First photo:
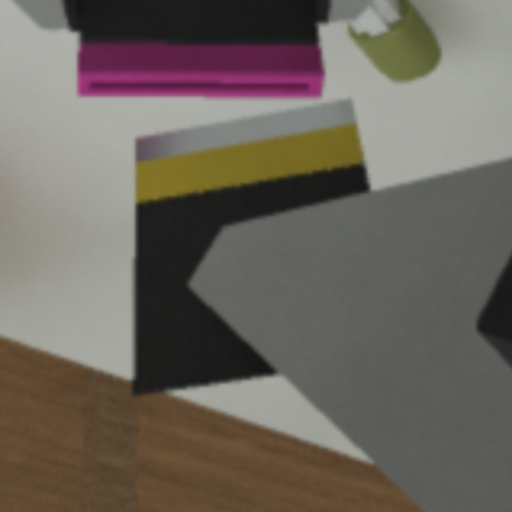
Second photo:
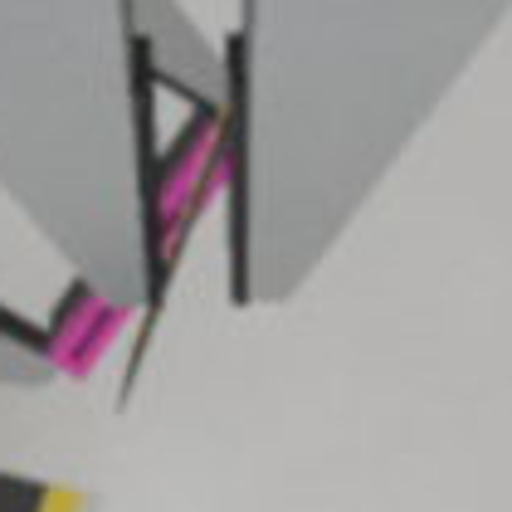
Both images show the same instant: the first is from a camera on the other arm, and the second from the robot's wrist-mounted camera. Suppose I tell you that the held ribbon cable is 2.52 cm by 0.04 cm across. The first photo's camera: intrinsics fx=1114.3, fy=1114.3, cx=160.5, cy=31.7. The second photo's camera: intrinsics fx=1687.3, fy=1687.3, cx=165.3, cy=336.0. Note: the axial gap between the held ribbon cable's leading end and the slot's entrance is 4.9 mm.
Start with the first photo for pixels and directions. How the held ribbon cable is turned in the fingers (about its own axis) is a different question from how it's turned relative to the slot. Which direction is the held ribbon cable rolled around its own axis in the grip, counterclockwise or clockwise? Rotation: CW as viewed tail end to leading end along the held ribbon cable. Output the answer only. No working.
clockwise

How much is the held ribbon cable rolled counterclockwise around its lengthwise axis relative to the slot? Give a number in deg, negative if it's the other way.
15

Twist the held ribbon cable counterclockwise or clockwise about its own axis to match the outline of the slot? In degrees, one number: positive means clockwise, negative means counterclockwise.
15

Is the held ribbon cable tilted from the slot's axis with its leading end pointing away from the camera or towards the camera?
away

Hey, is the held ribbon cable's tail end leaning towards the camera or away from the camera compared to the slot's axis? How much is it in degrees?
6° towards

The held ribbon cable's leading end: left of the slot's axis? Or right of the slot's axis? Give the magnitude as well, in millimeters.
4.7 mm right

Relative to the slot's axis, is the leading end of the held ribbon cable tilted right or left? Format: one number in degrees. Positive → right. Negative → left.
-1

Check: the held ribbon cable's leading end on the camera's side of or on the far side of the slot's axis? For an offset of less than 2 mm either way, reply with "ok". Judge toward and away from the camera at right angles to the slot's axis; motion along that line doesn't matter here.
ok

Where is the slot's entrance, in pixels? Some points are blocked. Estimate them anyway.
[200, 87]

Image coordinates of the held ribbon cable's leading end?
[242, 119]

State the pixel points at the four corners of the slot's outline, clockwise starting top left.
[91, 83], [309, 85], [308, 91], [91, 89]

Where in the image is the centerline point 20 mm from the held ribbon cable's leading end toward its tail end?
[255, 256]

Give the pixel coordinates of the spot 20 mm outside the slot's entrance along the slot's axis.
[205, 228]

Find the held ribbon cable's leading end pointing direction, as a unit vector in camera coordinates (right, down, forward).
[-0.01, -0.63, 0.78]

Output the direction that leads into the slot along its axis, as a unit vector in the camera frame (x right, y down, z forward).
[0.00, -0.70, 0.71]

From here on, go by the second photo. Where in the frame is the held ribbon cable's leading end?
[179, 224]

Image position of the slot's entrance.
[147, 255]

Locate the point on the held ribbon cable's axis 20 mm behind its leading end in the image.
[178, 245]

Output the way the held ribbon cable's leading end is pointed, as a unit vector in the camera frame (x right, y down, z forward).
[0.01, -0.15, 0.99]

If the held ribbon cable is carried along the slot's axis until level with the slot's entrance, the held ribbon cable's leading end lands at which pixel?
[176, 217]

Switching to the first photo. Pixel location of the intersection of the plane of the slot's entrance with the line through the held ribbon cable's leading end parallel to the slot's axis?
[240, 88]

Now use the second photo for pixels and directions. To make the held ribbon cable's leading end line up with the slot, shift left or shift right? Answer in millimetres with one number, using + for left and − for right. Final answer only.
2.8

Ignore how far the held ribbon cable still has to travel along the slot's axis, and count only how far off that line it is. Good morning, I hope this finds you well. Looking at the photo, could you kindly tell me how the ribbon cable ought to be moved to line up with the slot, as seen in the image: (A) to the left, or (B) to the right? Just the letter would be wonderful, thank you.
A

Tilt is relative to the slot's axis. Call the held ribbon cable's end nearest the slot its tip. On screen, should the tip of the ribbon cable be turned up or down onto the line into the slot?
up

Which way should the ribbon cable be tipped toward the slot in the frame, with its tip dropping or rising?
rising
